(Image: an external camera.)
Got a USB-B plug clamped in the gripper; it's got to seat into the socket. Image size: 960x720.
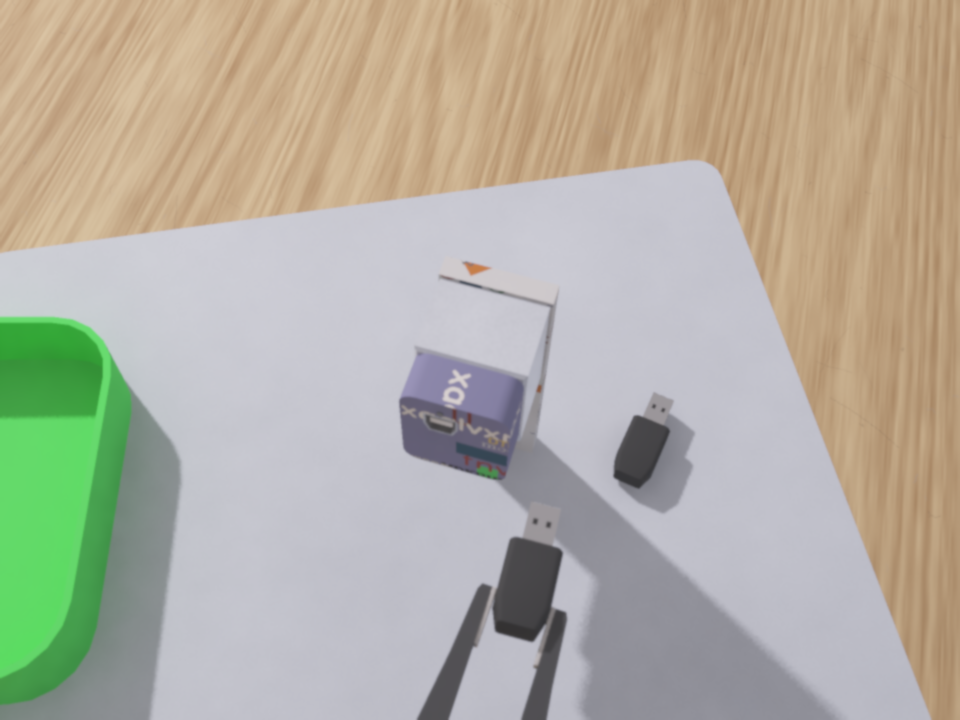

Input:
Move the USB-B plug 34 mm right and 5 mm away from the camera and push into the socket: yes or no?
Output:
No. That move goes the wrong way. Tilt the USB-B plug's rear end 8 deg away from the camera, pivoting on its leading end. Roll it 2 deg counterclockwise, as seen from its rear end. Move the USB-B plug 34 mm left and 5 mm away from the camera. Then push it straight in.
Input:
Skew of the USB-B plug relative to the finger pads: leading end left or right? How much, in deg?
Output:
4 deg left
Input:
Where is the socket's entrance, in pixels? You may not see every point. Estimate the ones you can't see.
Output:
(440, 424)
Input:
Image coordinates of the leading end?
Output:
(544, 511)
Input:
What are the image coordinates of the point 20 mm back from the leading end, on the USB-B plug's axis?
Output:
(528, 578)
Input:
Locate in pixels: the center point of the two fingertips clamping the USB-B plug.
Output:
(523, 598)
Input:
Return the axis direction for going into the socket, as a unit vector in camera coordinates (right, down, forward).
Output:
[0.29, -0.82, 0.49]
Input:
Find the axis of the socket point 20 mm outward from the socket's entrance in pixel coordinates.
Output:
(417, 488)
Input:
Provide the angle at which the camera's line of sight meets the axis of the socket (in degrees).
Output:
65
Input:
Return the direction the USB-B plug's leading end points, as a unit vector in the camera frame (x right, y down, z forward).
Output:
[0.24, -0.75, 0.61]
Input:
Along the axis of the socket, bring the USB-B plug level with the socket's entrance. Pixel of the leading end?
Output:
(560, 456)
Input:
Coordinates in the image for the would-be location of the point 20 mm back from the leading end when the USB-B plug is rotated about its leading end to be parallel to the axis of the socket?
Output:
(524, 581)
